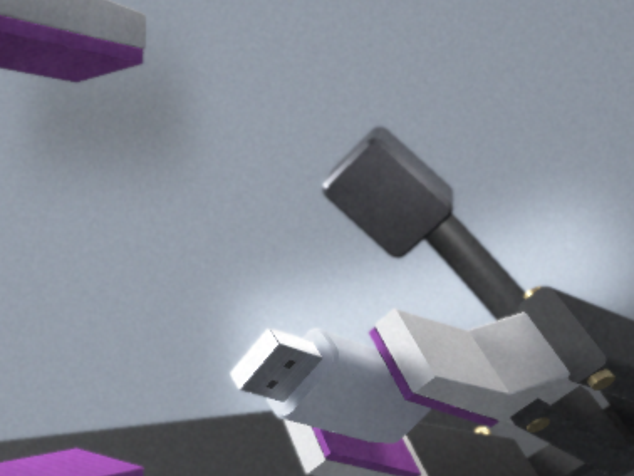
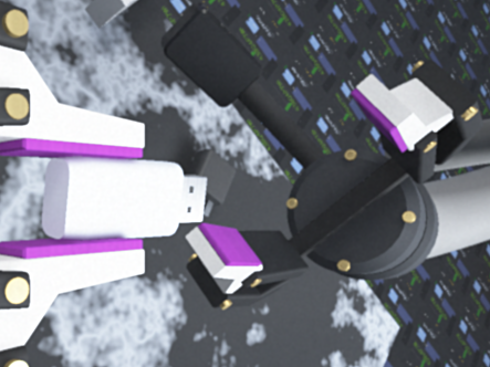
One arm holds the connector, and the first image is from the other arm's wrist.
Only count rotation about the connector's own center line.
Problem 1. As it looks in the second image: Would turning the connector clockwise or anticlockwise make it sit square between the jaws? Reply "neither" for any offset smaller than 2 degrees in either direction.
anticlockwise

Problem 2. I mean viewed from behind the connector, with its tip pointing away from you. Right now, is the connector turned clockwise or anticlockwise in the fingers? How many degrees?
clockwise, 9 degrees

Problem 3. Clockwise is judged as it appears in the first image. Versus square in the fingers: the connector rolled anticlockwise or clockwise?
anticlockwise
